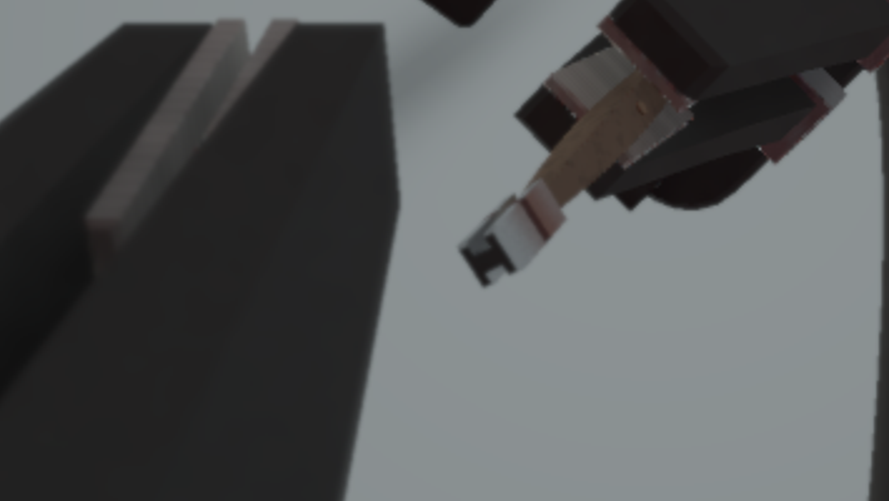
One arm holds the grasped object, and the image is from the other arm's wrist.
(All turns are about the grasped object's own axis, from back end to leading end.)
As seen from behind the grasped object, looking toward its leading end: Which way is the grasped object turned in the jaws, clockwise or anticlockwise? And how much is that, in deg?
anticlockwise, 16°
